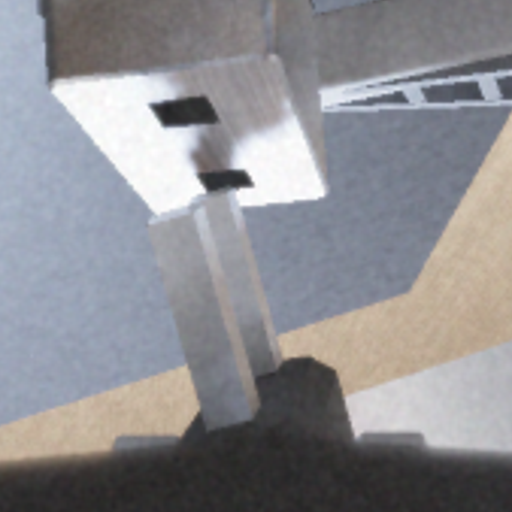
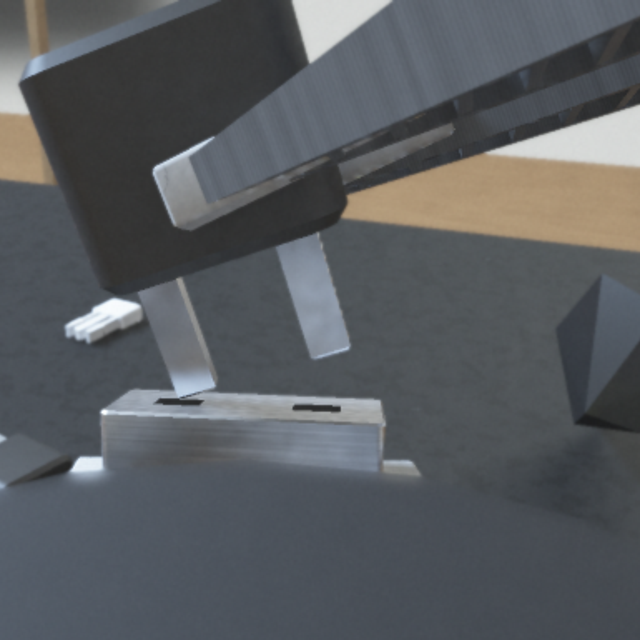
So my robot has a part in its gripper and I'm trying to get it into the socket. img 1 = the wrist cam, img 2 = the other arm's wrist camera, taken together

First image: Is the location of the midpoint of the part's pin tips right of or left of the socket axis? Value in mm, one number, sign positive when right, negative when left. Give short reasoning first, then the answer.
Tip at (193, 199), socket at (206, 149)
Gap along the axis ≈ 5.3 mm
Pushed straight in, it lands at (189, 143)
Its miss has a component of 16.9 px left
Scale that way ≈ 10.97 px/mm
Offset = 16.9 / 10.97 = 1.5 mm
=> -1.5
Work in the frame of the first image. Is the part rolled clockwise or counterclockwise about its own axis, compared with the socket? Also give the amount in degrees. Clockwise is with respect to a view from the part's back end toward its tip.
counterclockwise, 1°
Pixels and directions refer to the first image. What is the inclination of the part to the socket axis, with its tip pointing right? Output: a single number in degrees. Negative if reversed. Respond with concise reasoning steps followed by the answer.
Tip at (193, 199)
20 mm back along its center line: (253, 410)
If it were straight, that would be at (209, 419)
The difference has a component of 45.6 px right
At about 11.06 px/mm, that's 45.6 / 11.06 = 4.1 mm
Its back end leans asin(4.1 / 20) = 12° that way, so its tip points left
=> -12
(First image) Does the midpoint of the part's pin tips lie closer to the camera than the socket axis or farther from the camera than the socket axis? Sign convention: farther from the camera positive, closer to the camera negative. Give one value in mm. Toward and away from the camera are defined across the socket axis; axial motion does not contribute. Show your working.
The first image: tip at (193, 199), socket at (206, 149)
The second image: tip at (264, 371), socket at (247, 404)
Let g be the gap along the axis, d the offset away from the first image's camera, and s the offset to the right in the first image
s ≈ -1.5 mm
In the first image it looks 4.3 mm out along the axis: 0.96 g + 0.29 d = 4.3
In the second image it looks 2.6 mm across the axis (right is positive): -0.96 d - 0.28 s = 2.6
Solving: g = 5.2 mm, d = -2.3 mm
=> -2.3
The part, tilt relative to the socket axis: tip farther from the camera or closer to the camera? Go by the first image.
closer
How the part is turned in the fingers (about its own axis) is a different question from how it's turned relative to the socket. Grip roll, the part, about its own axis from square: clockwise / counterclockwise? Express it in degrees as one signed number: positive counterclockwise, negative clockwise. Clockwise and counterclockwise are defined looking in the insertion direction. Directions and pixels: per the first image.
6
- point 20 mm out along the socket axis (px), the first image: (222, 364)
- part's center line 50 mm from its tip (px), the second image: (151, 38)
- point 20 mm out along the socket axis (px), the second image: (249, 276)
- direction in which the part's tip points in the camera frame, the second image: [0.32, 0.88, 0.35]
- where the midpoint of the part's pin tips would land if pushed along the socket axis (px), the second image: (263, 404)
